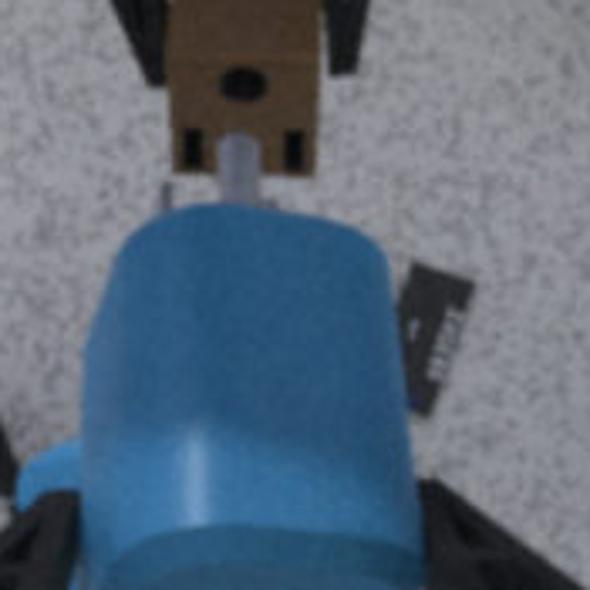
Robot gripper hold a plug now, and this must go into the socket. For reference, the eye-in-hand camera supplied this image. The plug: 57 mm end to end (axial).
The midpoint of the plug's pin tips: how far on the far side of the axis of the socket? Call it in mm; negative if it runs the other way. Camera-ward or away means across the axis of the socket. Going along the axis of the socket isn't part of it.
-1.0
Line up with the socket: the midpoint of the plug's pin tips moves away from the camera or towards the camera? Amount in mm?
away, 1.0 mm
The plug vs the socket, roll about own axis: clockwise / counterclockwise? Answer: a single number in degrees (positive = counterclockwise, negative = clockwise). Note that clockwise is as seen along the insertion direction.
-16.2
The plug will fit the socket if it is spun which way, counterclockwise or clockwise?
counterclockwise
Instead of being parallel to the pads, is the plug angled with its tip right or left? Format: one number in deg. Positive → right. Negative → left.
0.0
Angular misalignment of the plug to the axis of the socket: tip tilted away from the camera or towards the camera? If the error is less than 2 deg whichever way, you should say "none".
towards
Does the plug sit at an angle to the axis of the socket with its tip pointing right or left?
left
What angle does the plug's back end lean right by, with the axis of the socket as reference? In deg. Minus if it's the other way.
4.4
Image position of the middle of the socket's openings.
[243, 120]
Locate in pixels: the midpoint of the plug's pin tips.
[224, 176]
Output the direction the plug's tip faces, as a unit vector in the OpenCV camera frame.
[-0.02, -0.80, 0.60]
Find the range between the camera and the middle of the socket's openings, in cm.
17.7 cm
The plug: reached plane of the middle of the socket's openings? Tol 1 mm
no
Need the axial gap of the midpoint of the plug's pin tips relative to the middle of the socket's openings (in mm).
10.6 mm
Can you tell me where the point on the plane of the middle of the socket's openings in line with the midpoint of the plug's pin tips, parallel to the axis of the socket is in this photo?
[228, 114]
